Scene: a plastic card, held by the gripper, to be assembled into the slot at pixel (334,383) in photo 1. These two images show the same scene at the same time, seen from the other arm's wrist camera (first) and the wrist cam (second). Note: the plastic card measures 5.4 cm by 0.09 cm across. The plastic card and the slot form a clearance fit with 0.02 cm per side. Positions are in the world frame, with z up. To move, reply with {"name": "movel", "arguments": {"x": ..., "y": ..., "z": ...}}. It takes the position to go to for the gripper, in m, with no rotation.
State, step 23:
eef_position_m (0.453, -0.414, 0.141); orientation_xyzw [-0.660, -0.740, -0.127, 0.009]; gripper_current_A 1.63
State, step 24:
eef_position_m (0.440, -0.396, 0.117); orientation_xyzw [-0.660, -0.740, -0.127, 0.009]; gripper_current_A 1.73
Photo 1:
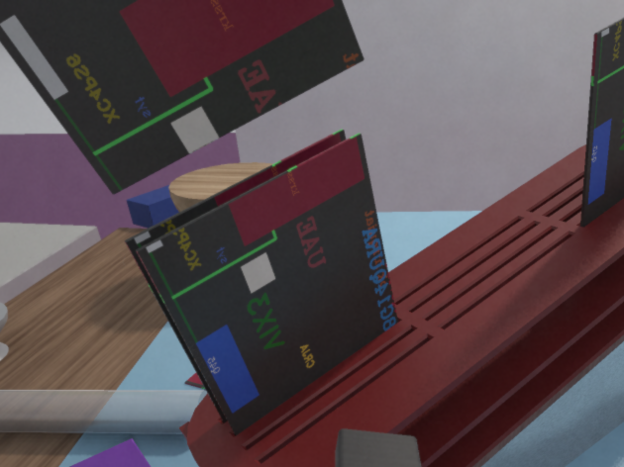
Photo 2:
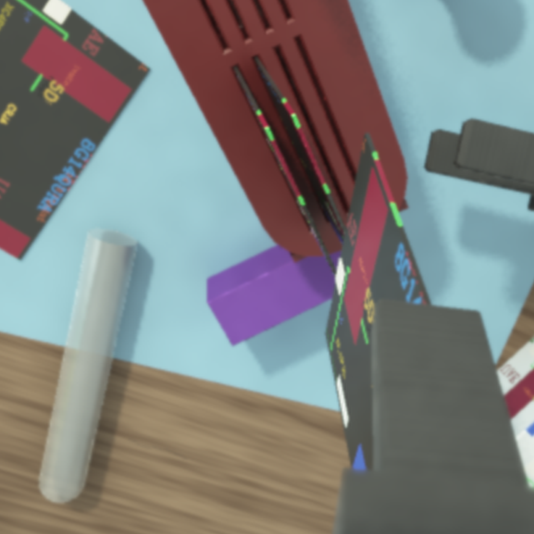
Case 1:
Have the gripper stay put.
{"name": "movel", "arguments": {"x": 0.440, "y": -0.396, "z": 0.117}}
